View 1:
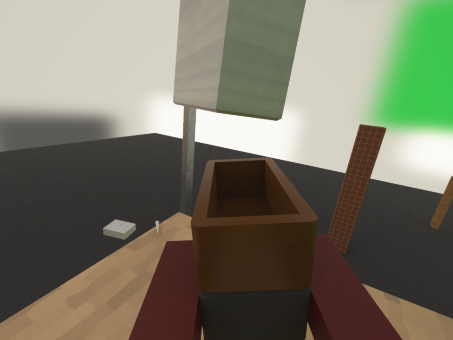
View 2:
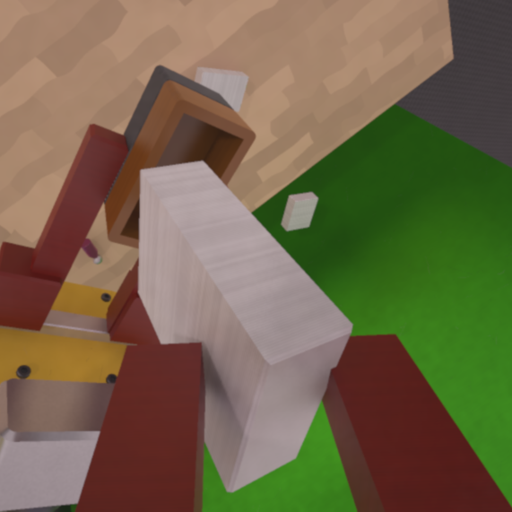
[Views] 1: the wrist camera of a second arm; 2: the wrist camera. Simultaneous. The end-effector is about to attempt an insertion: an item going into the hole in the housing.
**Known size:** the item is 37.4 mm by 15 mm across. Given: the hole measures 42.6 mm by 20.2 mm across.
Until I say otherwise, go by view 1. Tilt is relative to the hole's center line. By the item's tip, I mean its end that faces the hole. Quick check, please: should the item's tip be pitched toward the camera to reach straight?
No

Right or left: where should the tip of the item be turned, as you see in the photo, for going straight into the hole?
right

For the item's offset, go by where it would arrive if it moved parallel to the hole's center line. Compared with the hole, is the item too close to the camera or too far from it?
Too close

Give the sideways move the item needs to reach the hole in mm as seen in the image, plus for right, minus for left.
+7.6 mm
